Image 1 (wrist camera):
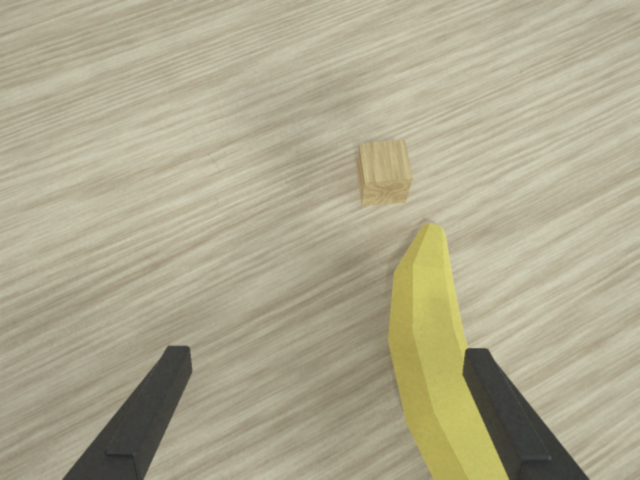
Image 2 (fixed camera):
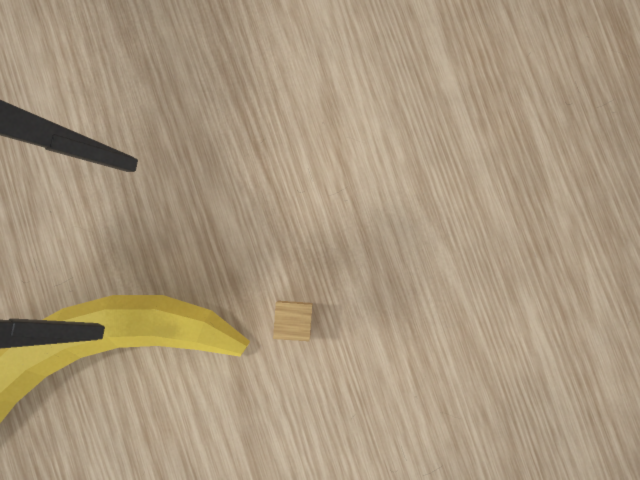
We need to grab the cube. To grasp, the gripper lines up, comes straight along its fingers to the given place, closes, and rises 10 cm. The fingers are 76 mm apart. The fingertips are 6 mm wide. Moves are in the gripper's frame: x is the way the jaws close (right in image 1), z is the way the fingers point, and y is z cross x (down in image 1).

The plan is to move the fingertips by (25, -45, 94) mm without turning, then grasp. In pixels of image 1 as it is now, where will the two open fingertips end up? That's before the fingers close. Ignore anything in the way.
(297, 146) and (471, 147)

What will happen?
It's held firmly, and lifts cleanly.
